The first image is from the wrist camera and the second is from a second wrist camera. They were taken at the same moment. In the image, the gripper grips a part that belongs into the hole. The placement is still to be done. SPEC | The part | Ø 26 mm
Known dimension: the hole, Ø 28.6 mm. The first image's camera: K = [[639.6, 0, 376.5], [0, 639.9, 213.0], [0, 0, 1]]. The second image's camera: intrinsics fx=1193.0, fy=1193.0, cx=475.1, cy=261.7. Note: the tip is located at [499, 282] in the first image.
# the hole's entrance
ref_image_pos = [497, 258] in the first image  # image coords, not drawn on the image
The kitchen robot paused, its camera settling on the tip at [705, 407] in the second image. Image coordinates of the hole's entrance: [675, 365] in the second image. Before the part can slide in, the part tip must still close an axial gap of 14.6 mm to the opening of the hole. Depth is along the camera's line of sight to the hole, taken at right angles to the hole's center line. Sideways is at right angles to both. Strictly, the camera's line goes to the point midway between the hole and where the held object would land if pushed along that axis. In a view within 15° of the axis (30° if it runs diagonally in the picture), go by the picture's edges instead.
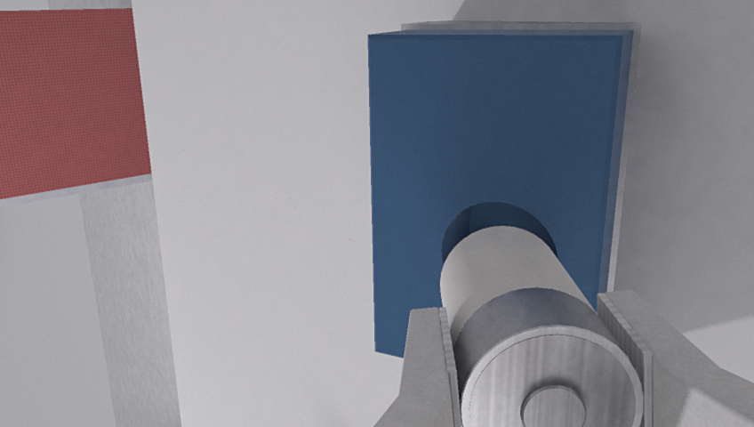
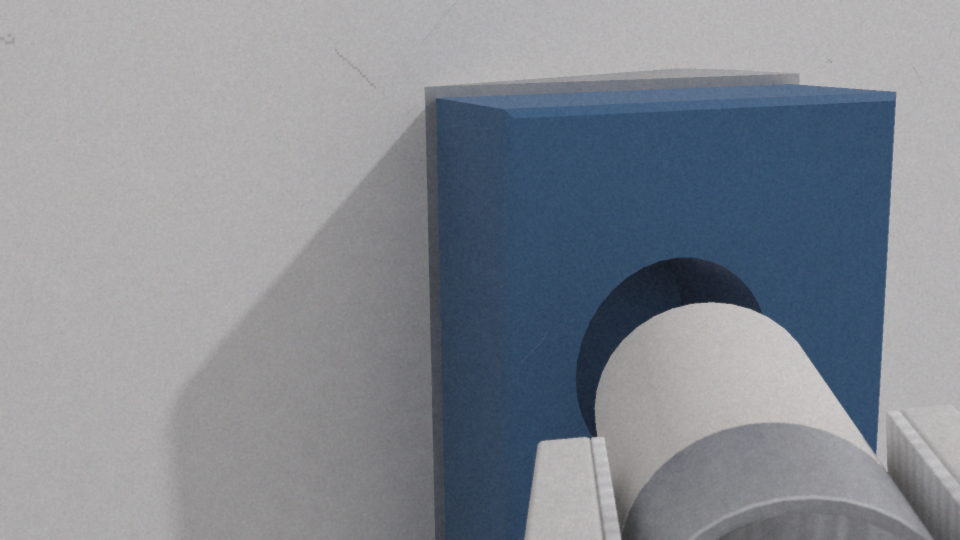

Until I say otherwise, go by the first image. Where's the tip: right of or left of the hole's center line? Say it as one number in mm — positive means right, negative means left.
4.5

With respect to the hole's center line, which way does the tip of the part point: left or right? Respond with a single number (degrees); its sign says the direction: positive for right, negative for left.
-23

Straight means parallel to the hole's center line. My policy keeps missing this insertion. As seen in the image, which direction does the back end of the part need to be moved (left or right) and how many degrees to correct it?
Left, 23 degrees
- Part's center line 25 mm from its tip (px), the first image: [520, 333]
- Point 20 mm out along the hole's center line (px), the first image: [472, 291]
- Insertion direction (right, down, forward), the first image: [0.43, -0.29, 0.85]
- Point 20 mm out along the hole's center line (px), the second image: [765, 411]
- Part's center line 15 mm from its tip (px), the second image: [727, 461]
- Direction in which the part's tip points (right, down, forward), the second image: [0.04, -0.26, 0.97]
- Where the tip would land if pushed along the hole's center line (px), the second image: [644, 374]
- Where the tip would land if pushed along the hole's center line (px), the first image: [516, 259]

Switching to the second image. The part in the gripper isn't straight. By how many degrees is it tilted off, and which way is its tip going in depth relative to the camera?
19°, tip away from the camera
